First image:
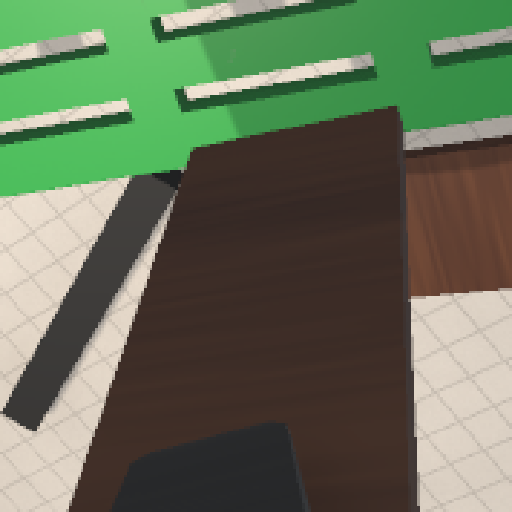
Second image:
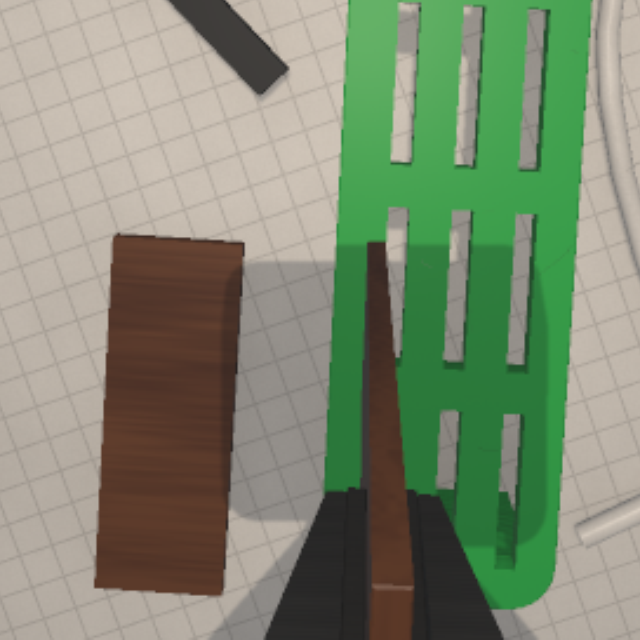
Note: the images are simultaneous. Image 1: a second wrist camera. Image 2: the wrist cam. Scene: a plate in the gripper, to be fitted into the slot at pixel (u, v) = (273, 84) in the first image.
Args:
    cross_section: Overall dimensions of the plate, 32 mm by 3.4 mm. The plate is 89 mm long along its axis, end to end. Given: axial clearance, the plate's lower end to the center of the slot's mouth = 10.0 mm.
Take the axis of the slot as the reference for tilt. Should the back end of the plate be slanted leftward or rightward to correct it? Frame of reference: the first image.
It should be slanted leftward.

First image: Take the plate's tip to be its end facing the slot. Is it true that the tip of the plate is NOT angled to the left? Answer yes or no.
no

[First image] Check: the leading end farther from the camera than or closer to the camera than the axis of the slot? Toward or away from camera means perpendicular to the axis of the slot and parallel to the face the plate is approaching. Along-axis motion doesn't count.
farther

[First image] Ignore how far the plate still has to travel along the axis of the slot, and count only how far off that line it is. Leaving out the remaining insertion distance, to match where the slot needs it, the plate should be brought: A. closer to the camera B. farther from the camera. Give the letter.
A

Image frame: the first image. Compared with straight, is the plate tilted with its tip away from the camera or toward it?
It's tilted with its tip away from the camera.

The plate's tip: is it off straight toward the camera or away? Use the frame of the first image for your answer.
Away, by 2°.
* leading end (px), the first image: (295, 136)
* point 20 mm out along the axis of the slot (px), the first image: (251, 151)
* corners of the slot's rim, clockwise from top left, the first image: (174, 89), (370, 53), (378, 78), (182, 113)
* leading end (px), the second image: (373, 321)
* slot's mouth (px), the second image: (394, 287)
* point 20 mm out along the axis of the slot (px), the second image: (398, 322)
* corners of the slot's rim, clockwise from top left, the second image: (388, 206), (409, 207), (401, 367), (379, 365)
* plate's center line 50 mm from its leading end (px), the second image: (377, 479)
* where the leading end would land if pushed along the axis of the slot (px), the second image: (372, 304)
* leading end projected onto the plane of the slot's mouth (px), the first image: (303, 103)
